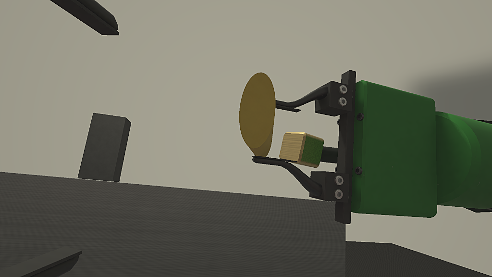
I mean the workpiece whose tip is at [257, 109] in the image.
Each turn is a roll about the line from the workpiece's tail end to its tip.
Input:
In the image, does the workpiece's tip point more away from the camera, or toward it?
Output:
toward

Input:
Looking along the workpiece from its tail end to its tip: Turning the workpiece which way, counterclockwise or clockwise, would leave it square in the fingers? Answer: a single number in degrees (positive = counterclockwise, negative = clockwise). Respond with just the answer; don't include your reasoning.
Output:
0

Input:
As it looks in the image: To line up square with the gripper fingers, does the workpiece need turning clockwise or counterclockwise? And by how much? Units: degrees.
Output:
0°
